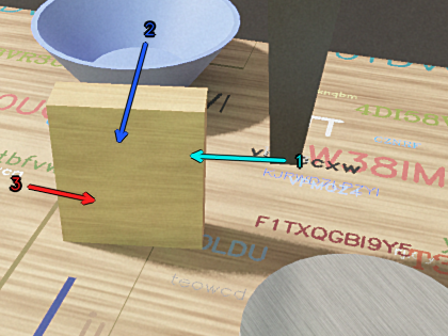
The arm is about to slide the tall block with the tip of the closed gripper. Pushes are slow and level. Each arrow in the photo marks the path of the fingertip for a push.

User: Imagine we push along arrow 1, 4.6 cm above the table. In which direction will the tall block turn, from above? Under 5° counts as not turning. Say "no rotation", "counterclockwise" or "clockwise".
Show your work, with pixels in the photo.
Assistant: The push goes from (284, 160) to (192, 155).
In the photo, it goes mostly left.
The center of mass is at (131, 168). Projected to the push's height, it's at (130, 151).
The push's line passes through the center of mass.
Pushing left, through the center of mass, slides it with almost no turn.
Answer: no rotation
